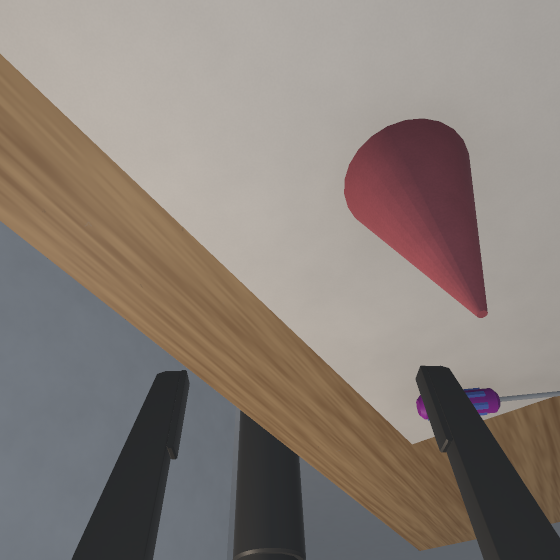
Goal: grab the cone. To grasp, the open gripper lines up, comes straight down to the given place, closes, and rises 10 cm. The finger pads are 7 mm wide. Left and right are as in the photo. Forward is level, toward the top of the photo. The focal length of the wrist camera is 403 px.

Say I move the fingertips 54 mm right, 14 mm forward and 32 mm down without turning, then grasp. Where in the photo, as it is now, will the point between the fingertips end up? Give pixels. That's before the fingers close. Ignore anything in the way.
(455, 268)

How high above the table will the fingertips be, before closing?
65 mm

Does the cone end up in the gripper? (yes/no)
yes
